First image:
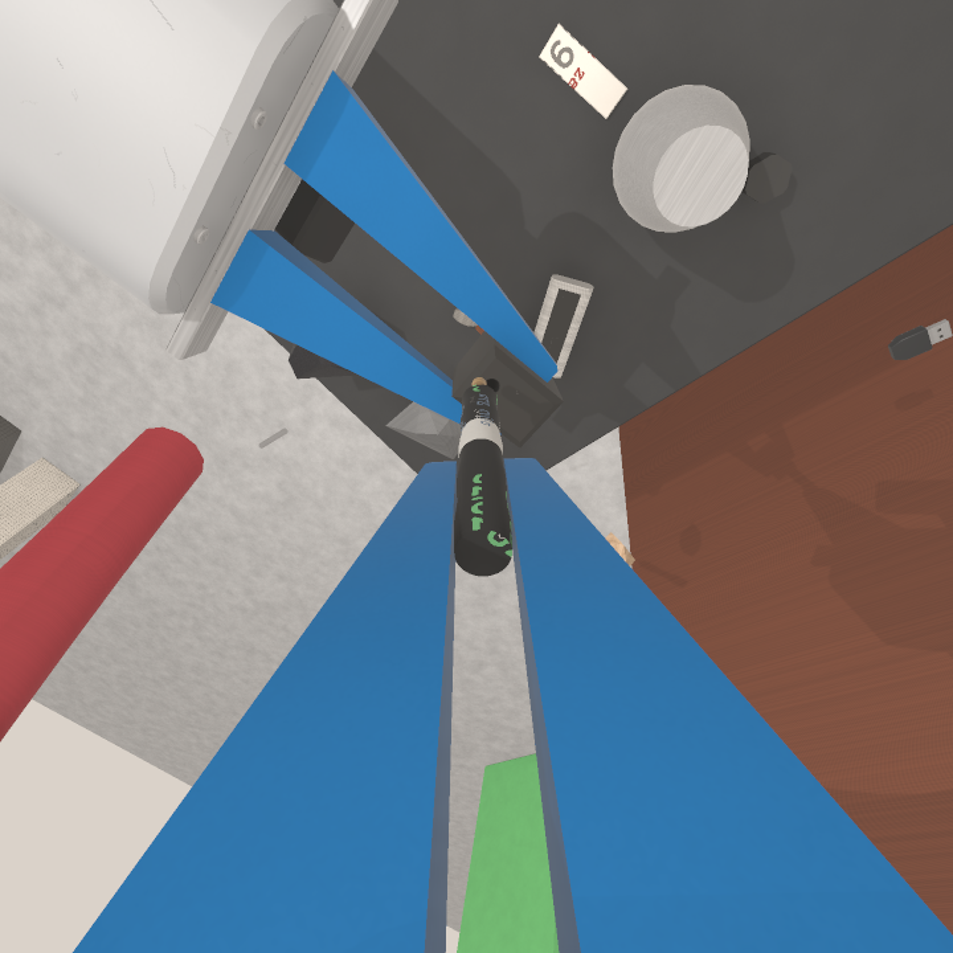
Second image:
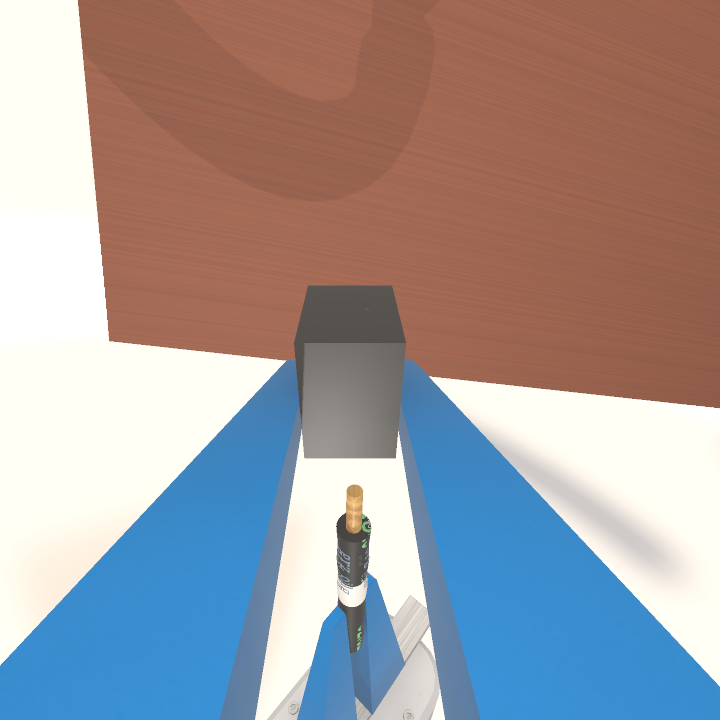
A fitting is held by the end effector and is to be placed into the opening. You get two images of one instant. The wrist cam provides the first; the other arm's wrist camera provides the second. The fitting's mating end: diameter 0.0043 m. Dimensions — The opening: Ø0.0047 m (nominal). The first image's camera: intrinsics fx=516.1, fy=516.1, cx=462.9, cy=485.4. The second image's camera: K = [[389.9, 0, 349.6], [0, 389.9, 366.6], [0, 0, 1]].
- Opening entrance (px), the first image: (491, 386)

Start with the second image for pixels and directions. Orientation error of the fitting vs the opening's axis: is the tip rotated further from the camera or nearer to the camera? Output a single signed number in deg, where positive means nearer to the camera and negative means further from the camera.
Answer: 0
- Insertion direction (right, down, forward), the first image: [0.01, -0.48, 0.87]
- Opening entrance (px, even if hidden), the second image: (352, 443)

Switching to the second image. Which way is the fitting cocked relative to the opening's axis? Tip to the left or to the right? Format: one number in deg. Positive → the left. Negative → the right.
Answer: -1

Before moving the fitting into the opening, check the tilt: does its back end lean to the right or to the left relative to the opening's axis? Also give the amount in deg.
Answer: Left, 1°
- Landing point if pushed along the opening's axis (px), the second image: (355, 460)

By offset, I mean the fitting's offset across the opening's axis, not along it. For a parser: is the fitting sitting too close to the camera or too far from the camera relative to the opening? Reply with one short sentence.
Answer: It is too close to the camera.

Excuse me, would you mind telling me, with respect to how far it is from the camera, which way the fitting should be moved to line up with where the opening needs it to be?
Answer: Farther from the camera
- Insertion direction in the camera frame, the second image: [0.00, -0.84, -0.55]
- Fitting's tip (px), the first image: (479, 384)
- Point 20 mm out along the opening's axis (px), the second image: (351, 495)
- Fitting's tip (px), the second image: (354, 490)
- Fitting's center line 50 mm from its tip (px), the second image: (351, 593)
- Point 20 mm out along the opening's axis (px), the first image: (494, 409)
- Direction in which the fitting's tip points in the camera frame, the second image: [0.01, -0.84, -0.54]
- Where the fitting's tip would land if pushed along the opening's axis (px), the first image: (478, 373)
